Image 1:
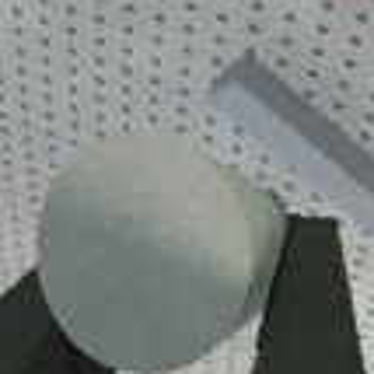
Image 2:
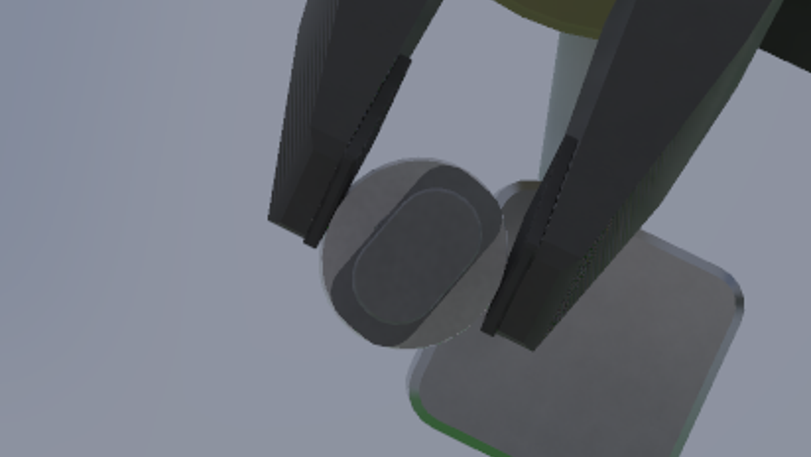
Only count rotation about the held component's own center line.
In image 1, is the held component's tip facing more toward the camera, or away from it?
away
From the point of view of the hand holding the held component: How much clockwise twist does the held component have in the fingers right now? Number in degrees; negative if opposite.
-15.3
